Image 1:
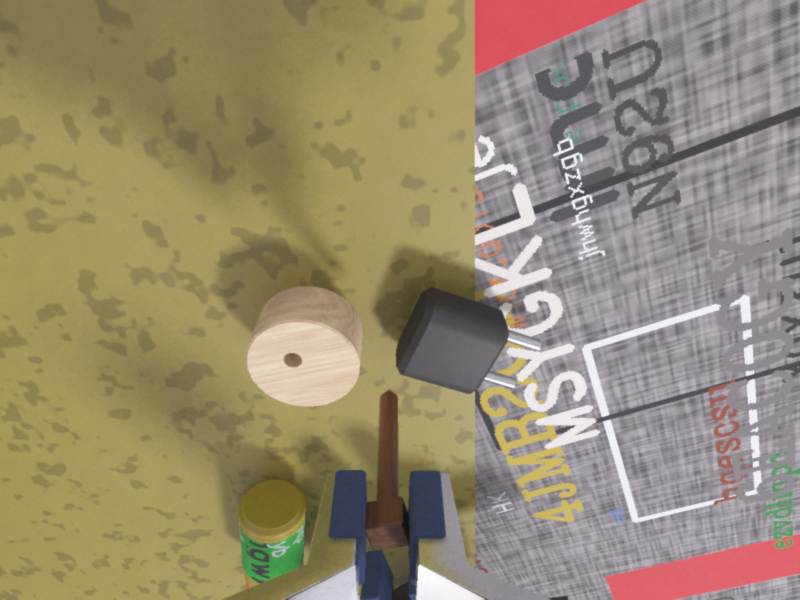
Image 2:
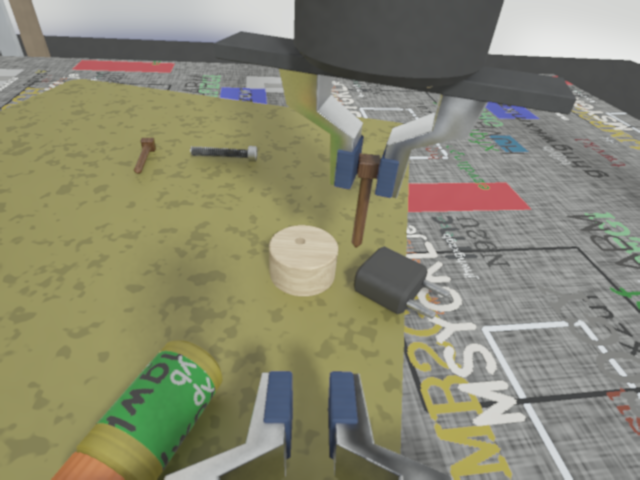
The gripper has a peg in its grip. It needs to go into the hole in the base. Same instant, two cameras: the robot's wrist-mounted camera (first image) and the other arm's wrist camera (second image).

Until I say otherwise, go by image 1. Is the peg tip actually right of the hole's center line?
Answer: Yes

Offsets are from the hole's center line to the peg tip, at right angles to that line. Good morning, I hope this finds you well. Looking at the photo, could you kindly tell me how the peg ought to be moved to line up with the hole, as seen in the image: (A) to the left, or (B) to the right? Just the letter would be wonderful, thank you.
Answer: A

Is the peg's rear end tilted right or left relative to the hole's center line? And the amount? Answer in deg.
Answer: 0°

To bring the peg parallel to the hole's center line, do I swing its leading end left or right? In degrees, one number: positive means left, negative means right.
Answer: 0
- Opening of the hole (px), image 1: (292, 360)
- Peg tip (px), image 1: (388, 391)
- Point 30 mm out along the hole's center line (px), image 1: (275, 428)
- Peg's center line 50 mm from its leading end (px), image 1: (387, 533)
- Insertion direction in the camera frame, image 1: [-0.01, -0.55, 0.84]
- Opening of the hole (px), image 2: (300, 241)
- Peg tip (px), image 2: (355, 247)
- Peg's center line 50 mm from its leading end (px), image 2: (369, 160)
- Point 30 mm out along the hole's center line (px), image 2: (302, 195)
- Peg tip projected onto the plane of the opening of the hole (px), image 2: (353, 260)
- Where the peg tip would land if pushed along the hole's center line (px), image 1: (389, 372)
